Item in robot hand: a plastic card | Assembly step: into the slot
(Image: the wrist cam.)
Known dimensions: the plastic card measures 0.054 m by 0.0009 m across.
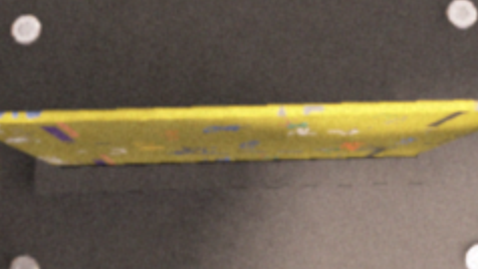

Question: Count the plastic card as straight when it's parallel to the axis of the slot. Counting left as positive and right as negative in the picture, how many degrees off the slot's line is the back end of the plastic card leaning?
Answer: -5°
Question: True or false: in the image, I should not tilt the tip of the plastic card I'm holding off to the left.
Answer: True
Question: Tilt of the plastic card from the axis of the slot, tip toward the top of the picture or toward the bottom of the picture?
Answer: Down
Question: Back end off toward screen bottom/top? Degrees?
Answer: Toward screen top, 2°
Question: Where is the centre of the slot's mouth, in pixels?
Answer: (236, 157)
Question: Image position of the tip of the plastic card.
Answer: (234, 157)
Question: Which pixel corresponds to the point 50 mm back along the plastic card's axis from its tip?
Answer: (242, 135)
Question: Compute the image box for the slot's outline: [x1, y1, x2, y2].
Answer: [65, 147, 411, 167]
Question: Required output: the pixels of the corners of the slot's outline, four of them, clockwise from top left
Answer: (65, 158), (410, 147), (411, 157), (65, 167)
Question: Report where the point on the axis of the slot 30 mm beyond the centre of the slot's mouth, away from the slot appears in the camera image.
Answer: (223, 152)
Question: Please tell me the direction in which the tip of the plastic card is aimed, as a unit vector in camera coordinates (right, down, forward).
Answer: [0.00, 0.32, 0.95]
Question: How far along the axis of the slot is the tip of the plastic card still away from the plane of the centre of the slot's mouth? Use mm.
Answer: Can't tell exactly from nearly end-on: probably 0 to 7 mm. A side view would help.
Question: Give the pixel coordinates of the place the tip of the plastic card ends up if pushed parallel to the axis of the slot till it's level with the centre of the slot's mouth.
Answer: (236, 157)
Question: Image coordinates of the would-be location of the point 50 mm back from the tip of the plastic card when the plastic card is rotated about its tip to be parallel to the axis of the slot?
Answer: (208, 147)
